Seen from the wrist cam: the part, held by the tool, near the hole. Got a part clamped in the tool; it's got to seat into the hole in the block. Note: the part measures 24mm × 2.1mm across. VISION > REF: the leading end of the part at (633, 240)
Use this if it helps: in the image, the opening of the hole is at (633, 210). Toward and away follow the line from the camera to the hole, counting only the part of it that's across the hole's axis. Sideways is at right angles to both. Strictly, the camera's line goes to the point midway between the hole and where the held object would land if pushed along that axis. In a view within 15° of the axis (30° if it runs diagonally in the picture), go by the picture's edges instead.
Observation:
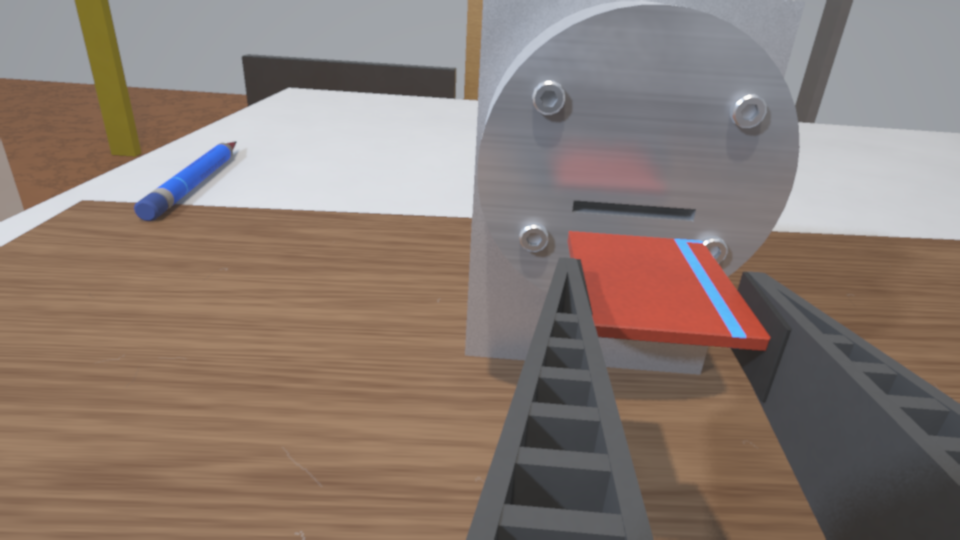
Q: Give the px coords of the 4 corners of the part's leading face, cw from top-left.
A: (568, 230), (701, 240), (699, 250), (567, 241)
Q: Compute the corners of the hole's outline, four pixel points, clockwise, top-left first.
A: (573, 200), (696, 209), (693, 221), (571, 212)
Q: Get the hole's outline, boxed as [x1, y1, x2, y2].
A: [571, 200, 696, 221]
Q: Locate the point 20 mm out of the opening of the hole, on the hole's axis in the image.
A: (654, 252)
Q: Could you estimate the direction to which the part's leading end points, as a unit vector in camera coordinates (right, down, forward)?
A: [0.06, -0.45, 0.89]
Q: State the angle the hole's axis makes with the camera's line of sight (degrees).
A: 23.5°
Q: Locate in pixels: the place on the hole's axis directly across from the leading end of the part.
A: (646, 236)
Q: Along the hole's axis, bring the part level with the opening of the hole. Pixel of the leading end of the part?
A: (622, 214)
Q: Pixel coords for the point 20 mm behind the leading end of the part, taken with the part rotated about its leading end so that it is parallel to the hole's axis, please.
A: (657, 294)
